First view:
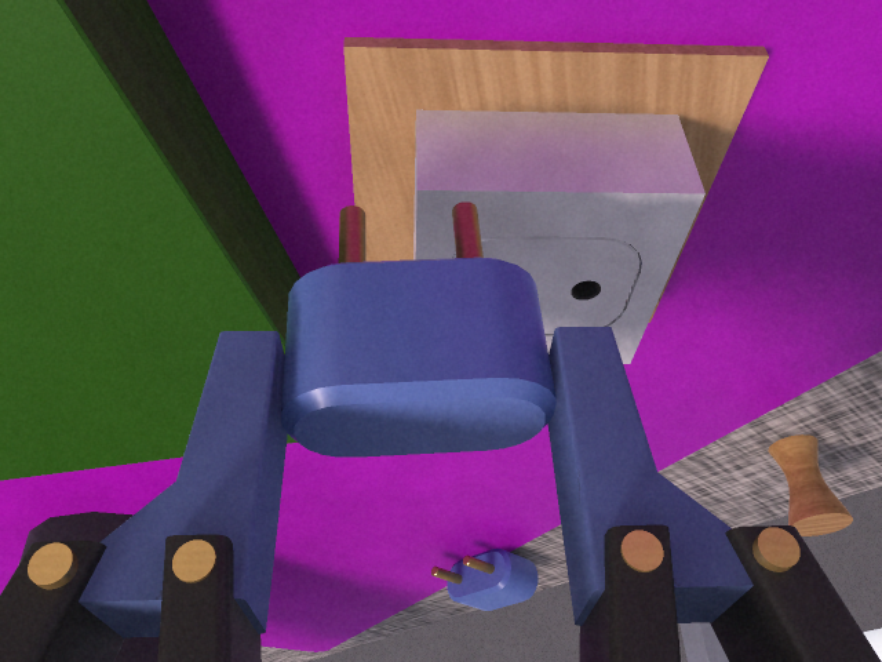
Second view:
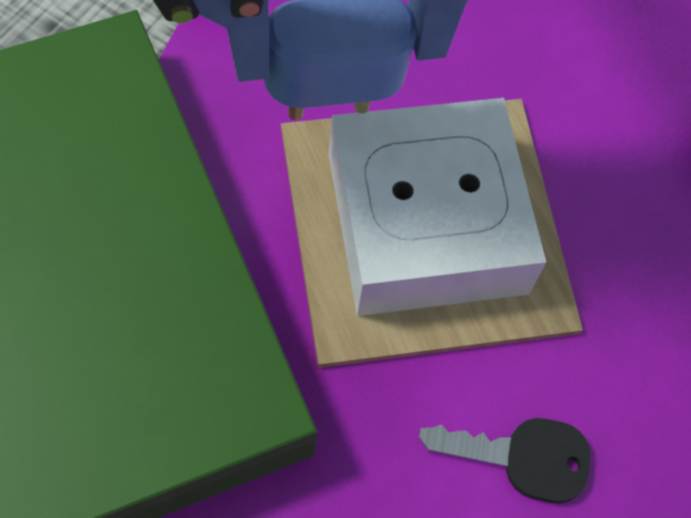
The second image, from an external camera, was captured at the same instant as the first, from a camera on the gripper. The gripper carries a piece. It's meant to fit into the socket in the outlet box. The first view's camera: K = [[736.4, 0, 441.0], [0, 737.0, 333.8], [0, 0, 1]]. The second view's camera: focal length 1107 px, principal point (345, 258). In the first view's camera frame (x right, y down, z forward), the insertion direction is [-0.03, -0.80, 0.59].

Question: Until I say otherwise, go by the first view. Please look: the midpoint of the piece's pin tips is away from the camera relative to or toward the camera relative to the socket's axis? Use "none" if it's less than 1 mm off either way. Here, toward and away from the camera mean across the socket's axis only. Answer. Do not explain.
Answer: Toward
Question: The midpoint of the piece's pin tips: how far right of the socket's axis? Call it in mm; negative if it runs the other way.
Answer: -22.9
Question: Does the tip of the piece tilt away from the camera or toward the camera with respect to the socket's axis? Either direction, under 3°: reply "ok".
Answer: ok
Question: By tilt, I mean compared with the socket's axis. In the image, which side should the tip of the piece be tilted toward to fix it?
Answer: Right
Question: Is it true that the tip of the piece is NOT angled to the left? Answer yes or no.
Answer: no
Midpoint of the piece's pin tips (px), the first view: (408, 210)
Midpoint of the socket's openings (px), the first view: (539, 290)
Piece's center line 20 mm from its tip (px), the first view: (413, 304)
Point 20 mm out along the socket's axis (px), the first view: (551, 372)
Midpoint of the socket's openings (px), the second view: (436, 186)
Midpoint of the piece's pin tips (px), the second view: (328, 111)
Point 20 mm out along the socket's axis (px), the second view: (446, 149)
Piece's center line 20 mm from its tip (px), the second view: (334, 71)
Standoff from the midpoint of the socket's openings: 4.0 mm
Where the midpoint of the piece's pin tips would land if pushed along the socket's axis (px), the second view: (327, 118)
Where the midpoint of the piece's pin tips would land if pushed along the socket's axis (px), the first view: (408, 194)
